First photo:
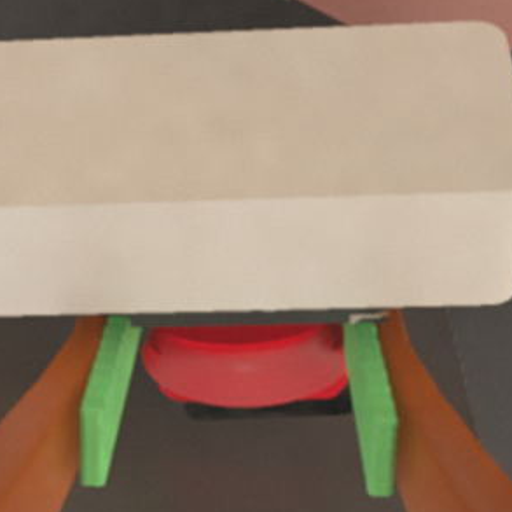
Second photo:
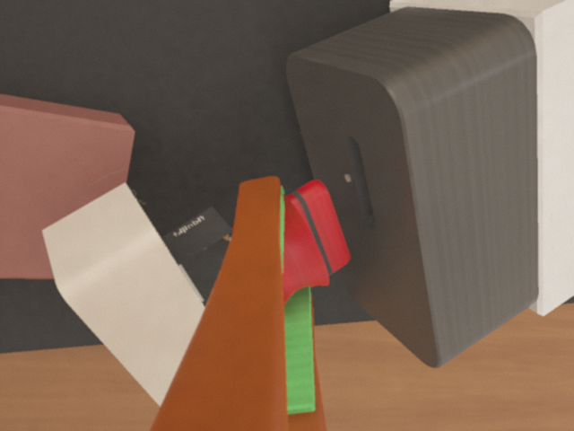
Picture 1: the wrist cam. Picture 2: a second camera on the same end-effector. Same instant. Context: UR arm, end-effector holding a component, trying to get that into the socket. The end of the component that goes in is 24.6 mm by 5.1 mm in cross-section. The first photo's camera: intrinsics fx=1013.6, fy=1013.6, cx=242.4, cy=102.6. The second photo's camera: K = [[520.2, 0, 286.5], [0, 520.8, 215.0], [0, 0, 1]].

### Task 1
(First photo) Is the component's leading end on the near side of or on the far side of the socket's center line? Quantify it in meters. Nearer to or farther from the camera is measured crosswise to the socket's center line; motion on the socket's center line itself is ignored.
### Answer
0.0037 m to the near side

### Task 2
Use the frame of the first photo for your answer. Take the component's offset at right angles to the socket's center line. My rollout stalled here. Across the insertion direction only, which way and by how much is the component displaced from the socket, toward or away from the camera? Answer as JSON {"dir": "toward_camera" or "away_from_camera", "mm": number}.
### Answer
{"dir": "toward_camera", "mm": 3.7}

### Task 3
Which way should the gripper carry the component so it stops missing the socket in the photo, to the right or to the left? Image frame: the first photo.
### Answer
It should carry it to the right.

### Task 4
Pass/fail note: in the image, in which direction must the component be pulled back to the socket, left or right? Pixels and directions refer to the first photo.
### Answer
Right

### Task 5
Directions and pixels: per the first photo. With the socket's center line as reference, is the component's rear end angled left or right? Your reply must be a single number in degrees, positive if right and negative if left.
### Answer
-6.2

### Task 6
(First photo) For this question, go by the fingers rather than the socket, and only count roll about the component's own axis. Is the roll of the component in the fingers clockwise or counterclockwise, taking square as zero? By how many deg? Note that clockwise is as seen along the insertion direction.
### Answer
0.0 degrees

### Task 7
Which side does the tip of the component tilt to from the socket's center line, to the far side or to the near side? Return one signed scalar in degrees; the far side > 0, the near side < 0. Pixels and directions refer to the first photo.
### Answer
0.7

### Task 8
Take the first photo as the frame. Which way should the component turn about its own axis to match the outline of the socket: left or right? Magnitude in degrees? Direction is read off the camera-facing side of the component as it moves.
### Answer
4.8 degrees right
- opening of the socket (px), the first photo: (270, 400)
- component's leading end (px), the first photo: (253, 383)
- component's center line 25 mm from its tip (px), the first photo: (237, 268)
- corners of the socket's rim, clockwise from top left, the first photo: (183, 386), (354, 380), (359, 414), (184, 421)
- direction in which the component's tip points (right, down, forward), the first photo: [0.08, 0.71, 0.70]
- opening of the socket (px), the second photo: (361, 184)
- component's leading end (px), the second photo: (334, 221)
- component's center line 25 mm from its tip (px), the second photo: (239, 283)
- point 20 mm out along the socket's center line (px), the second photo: (287, 223)
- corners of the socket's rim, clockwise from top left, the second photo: (344, 134), (358, 140), (377, 232), (364, 223)
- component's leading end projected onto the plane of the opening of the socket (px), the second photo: (372, 201)
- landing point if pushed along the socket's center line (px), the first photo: (250, 422)

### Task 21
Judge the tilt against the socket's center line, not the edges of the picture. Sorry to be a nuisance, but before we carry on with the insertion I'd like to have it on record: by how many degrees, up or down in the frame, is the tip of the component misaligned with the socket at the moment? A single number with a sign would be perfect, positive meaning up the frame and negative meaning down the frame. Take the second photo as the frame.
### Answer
+5.0°
